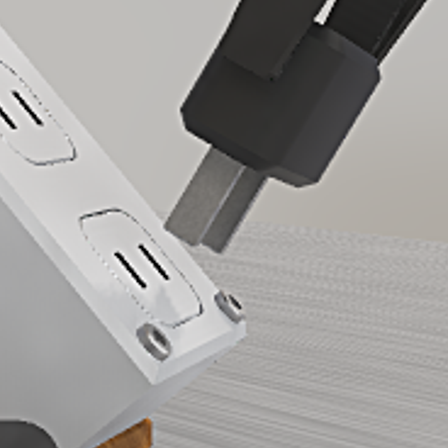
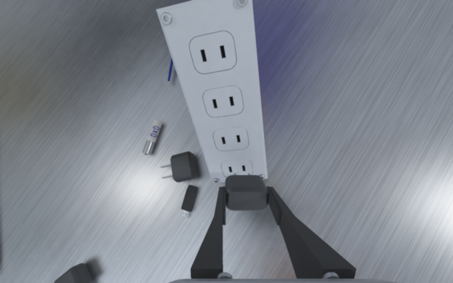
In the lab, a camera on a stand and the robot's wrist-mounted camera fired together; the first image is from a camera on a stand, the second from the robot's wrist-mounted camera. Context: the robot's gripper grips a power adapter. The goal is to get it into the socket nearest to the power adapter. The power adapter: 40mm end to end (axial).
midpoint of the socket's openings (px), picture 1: (142, 266)
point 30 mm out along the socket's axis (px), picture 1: (281, 147)
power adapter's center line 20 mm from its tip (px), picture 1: (255, 136)
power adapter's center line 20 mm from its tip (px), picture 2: (244, 186)

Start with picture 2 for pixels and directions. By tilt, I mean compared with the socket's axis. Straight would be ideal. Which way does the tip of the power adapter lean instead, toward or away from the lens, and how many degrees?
Away from the lens, 21°

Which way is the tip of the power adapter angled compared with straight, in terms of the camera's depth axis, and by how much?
Away from the camera, 21°
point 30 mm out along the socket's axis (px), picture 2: (236, 194)
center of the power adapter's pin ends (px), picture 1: (192, 242)
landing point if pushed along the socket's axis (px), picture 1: (157, 272)

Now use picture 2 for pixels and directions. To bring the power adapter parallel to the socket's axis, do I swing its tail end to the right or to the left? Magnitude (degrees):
left, 5°

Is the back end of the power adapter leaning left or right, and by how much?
Right, 5°

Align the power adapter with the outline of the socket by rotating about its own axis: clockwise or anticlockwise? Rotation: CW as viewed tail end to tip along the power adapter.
anticlockwise
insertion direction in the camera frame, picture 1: [-0.66, 0.61, 0.44]
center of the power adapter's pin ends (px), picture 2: (241, 176)

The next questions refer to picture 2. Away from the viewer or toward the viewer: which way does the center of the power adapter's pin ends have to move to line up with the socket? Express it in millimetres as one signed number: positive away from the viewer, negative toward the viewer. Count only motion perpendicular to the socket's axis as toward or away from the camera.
-1.3

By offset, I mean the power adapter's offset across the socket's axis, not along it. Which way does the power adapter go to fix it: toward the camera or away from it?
Toward the camera, 1.3 mm.
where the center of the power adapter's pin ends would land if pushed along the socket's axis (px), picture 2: (241, 169)
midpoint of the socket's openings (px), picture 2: (237, 168)
